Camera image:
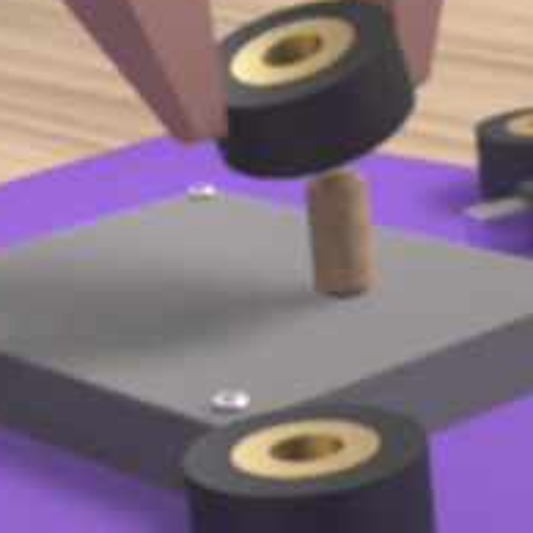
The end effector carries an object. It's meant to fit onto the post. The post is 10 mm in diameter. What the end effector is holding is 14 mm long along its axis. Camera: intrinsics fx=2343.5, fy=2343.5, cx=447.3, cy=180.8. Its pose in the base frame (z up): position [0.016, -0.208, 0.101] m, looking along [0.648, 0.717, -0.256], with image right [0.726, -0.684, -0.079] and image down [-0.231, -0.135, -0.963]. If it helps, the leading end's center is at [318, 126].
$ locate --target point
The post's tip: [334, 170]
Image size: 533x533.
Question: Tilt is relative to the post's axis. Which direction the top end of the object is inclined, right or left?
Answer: It is inclined to the left.
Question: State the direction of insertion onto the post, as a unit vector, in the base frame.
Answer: [0.00, 0.00, -1.00]
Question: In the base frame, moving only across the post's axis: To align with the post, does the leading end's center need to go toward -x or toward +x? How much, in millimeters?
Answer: +x, 1.8 mm
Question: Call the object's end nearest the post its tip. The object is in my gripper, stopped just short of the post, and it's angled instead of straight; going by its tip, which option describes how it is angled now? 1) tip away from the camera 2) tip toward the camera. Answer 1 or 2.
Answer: 1
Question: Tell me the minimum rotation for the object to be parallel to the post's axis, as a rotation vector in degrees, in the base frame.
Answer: [-3, 19, 0]
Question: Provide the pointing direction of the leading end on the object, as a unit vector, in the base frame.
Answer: [0.32, 0.05, -0.95]
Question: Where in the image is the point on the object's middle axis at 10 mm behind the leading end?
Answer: [300, 72]
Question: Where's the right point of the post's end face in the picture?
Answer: [352, 168]
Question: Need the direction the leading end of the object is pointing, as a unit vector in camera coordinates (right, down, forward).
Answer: [0.27, 0.83, 0.49]
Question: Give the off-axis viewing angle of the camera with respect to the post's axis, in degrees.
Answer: 76°
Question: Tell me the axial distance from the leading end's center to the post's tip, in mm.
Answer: 7.7 mm
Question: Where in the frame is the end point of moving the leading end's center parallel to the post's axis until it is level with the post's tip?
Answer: [323, 172]
